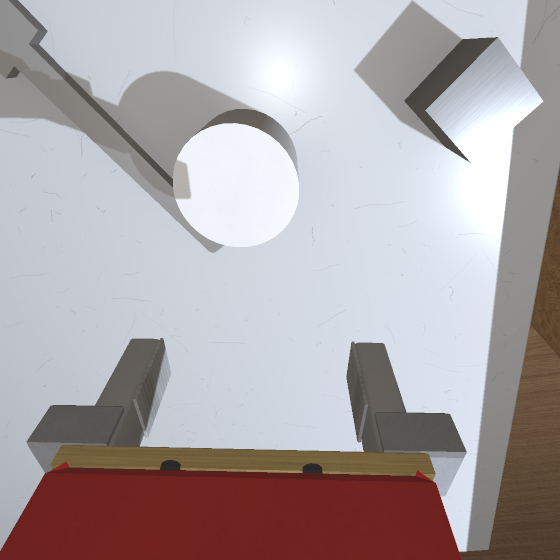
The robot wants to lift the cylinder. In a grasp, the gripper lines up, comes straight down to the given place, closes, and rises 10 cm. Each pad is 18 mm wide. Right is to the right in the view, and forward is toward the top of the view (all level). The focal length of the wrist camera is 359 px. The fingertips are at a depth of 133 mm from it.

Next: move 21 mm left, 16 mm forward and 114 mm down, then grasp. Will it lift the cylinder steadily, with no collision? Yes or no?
No
